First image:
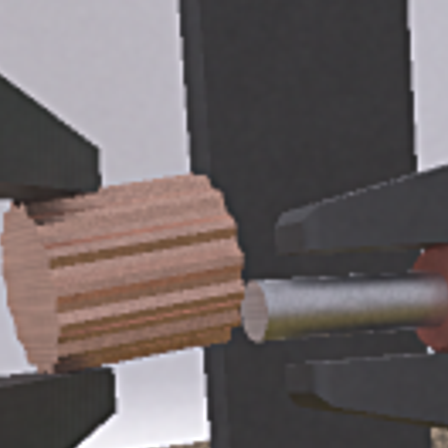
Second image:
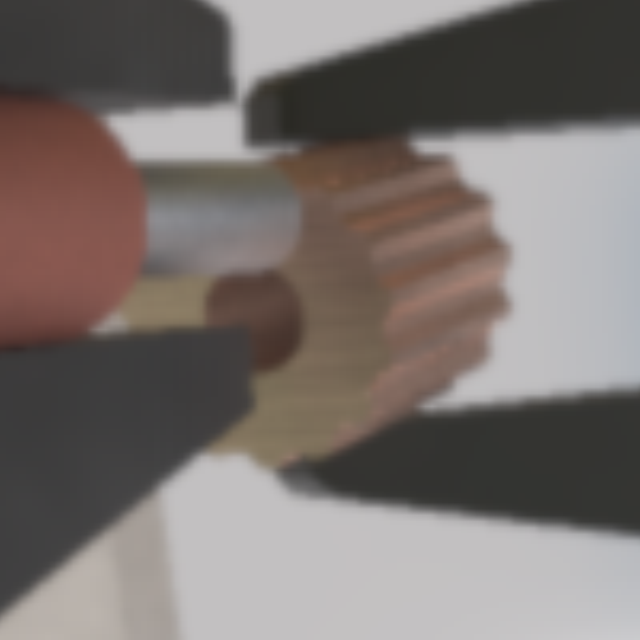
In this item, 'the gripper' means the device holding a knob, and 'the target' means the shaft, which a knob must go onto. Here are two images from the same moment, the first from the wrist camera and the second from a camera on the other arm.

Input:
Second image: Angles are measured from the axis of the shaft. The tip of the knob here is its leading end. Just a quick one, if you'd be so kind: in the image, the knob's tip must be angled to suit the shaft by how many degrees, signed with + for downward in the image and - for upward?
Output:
-6.5°
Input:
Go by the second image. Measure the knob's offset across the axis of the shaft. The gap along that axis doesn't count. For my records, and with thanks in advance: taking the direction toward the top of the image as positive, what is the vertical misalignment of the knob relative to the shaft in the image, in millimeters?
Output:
-6.5 mm
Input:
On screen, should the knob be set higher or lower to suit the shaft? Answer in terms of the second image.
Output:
higher
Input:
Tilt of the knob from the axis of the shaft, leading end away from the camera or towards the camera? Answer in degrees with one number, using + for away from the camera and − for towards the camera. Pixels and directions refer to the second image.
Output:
-1.0
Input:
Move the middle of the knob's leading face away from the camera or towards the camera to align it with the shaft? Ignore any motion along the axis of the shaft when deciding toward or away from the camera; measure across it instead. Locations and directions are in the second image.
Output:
Towards
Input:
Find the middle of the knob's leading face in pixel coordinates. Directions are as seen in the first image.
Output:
(206, 258)
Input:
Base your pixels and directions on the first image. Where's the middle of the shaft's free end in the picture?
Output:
(254, 311)
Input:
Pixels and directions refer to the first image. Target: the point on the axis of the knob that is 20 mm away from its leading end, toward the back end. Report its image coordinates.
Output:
(41, 287)
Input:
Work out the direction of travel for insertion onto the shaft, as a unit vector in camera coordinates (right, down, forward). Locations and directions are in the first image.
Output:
[0.92, -0.08, 0.39]
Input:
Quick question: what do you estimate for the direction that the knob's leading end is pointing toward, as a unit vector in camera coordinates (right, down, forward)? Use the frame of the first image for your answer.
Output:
[0.91, -0.19, 0.36]
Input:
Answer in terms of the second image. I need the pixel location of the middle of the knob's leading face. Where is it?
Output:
(253, 318)
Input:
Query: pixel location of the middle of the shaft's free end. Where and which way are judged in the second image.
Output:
(251, 215)
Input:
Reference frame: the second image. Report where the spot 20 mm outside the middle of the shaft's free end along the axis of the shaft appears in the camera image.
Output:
(385, 212)
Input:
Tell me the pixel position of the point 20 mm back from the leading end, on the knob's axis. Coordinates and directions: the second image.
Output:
(376, 273)
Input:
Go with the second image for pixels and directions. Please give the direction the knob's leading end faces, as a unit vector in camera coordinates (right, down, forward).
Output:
[-0.37, 0.18, -0.91]
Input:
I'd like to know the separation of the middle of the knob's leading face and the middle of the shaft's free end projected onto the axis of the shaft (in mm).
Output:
4.3 mm
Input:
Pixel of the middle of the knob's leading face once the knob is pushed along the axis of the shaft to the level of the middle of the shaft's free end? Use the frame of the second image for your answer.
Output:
(222, 321)
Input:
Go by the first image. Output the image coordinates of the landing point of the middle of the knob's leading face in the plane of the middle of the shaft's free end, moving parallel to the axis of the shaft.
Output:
(240, 256)
